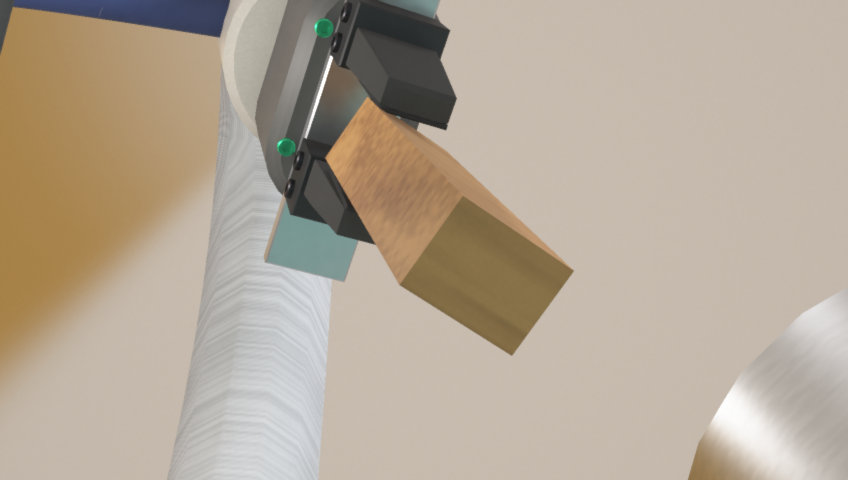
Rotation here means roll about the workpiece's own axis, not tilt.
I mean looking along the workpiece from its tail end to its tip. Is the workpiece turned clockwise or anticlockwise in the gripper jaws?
Anticlockwise
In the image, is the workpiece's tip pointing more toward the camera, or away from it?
Toward
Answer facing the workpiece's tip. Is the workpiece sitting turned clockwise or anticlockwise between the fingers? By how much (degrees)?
Clockwise, 17°
